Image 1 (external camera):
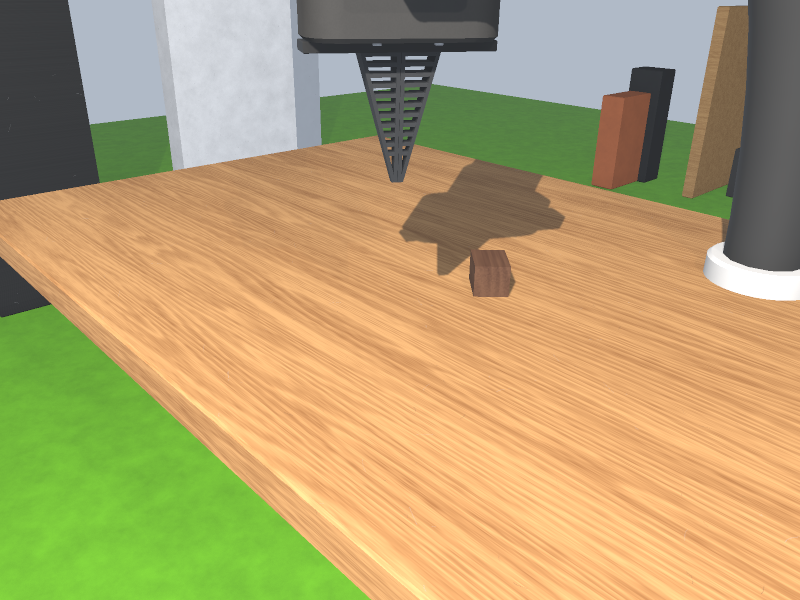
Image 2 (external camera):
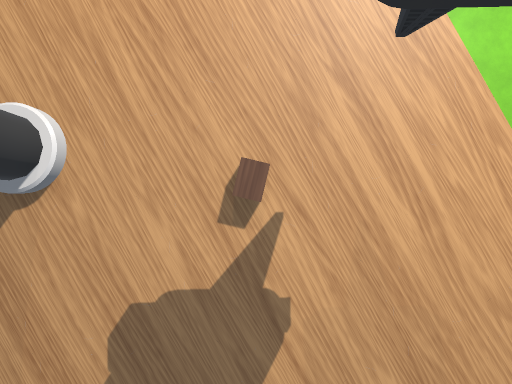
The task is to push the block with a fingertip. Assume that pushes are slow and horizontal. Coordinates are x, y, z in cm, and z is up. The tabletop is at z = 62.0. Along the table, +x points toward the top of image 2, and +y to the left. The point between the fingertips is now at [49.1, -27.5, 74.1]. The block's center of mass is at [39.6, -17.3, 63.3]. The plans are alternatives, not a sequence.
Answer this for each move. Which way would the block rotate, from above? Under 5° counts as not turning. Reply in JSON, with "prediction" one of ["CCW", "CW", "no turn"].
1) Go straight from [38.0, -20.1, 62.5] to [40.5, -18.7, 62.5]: {"prediction": "CCW"}
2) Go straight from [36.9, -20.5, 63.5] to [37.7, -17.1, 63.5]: {"prediction": "CW"}
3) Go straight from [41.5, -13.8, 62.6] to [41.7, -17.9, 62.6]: {"prediction": "CW"}
